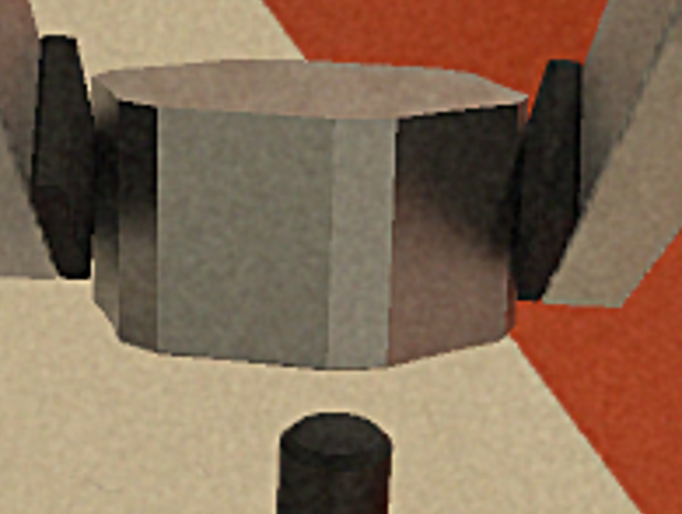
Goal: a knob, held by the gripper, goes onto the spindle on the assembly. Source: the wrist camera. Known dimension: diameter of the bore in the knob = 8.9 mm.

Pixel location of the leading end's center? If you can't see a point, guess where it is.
(300, 316)

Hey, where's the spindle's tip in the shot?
(336, 432)

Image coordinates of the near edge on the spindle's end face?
(335, 454)

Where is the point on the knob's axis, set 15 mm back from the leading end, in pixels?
(306, 110)

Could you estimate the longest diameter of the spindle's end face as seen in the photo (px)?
90 px

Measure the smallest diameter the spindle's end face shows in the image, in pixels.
43 px

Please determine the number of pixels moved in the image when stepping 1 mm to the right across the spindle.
13.4

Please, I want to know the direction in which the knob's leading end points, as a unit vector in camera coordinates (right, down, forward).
[-0.02, 0.95, 0.32]

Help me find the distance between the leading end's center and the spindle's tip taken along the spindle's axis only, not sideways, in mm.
8.9 mm

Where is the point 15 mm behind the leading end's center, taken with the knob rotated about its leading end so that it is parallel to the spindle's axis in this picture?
(309, 121)

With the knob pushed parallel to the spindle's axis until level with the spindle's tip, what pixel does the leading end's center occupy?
(296, 423)

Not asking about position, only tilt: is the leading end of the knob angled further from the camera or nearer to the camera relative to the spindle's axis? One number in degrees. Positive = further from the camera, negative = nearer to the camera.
-12

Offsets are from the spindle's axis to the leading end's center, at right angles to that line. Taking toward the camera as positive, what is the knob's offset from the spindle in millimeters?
-1.2 mm

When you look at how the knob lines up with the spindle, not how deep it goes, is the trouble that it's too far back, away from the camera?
Yes

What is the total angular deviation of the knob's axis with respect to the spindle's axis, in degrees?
12°
